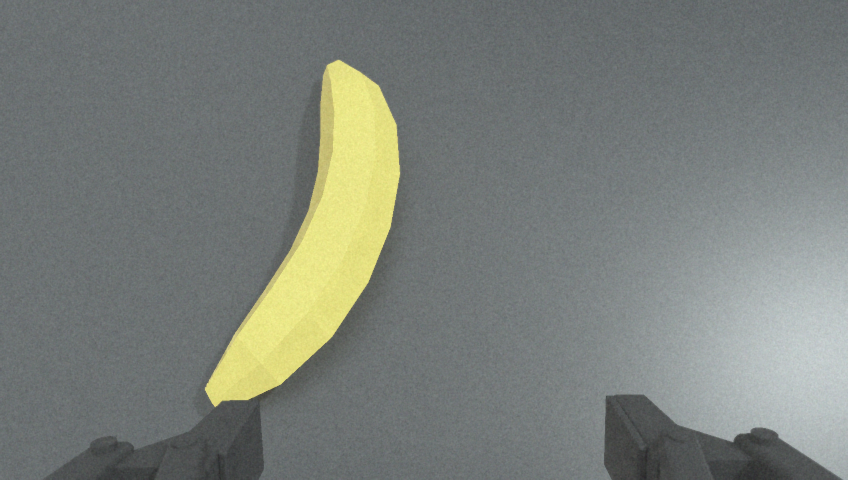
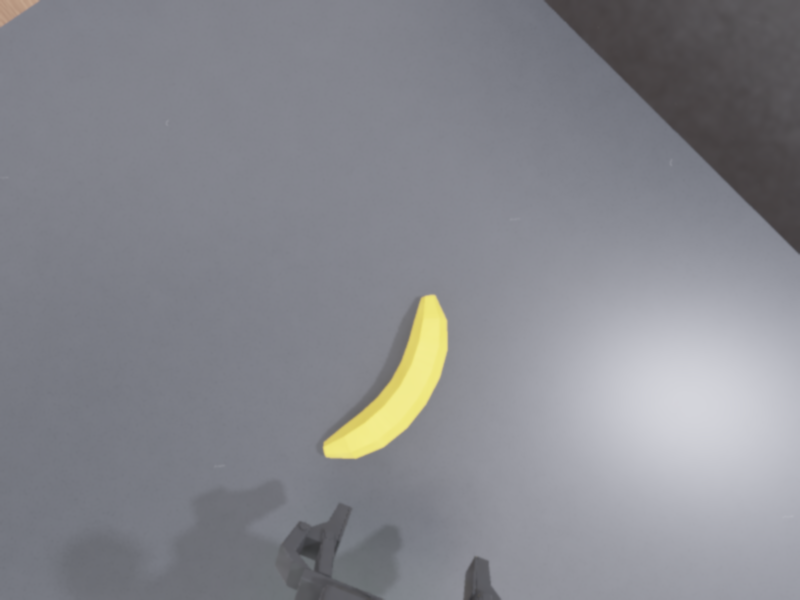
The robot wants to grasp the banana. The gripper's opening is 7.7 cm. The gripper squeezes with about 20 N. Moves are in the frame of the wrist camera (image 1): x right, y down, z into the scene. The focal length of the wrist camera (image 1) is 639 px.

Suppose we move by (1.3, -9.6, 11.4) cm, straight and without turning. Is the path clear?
No.

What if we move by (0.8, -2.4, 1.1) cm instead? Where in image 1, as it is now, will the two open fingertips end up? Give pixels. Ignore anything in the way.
(307, 322) and (626, 317)
